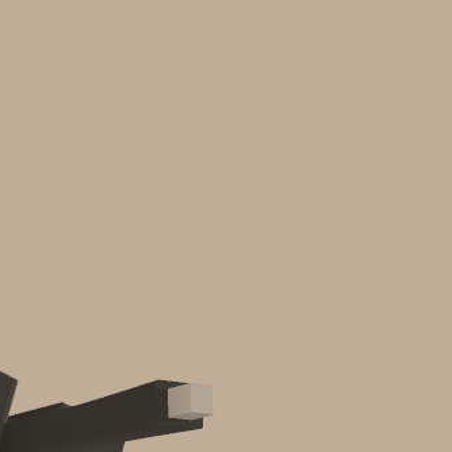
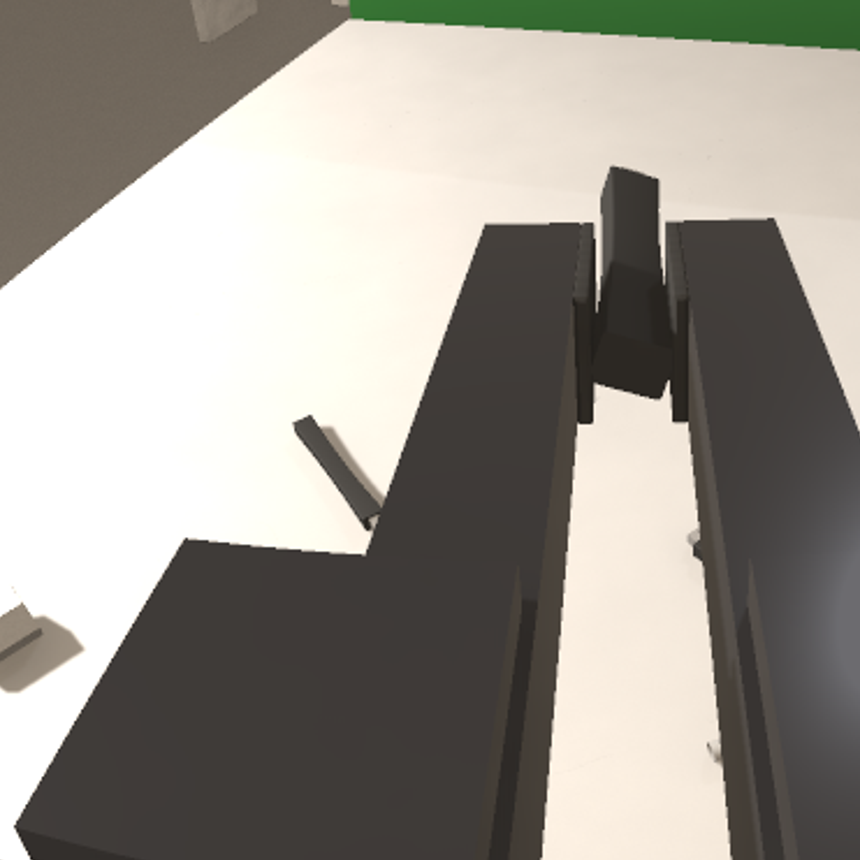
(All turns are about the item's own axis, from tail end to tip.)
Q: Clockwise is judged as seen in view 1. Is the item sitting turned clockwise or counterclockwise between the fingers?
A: Counterclockwise
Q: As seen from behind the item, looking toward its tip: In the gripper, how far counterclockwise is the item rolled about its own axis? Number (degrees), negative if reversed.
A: -18
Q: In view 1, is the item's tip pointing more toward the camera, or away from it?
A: Toward
